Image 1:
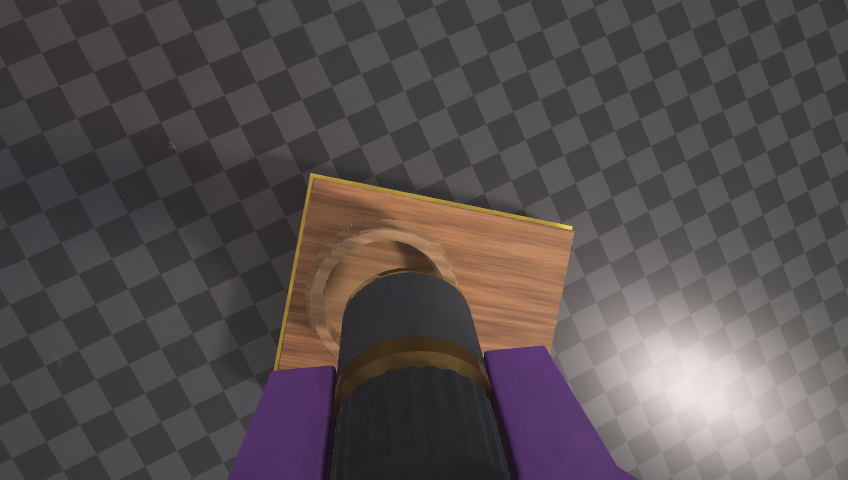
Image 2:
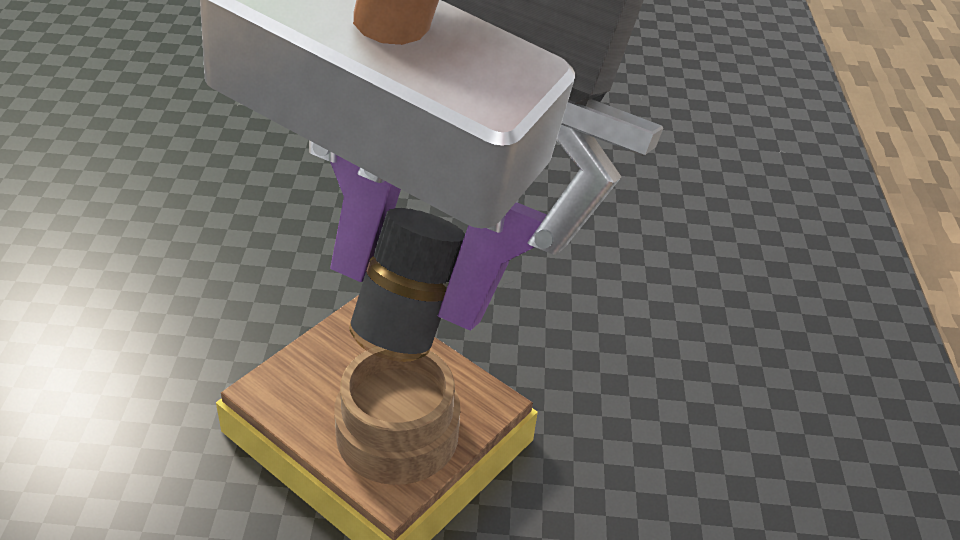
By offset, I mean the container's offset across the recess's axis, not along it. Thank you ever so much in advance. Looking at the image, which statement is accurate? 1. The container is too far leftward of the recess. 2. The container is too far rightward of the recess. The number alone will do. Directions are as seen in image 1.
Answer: 2
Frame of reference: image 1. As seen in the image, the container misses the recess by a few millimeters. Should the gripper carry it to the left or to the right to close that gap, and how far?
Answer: To the left, 2.8 mm
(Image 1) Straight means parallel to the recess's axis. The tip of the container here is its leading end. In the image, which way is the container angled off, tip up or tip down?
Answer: Tip up
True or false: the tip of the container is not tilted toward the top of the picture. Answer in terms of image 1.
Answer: False
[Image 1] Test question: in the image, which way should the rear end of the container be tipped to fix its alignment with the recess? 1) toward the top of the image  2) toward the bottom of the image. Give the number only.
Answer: 1
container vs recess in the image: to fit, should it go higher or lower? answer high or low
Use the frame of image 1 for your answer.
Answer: low
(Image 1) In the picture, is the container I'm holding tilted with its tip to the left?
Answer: No
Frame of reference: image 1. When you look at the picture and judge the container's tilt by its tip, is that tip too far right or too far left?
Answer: The tip is too far right.
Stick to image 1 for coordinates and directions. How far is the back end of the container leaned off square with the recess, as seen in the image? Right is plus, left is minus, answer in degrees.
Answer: -2.5°
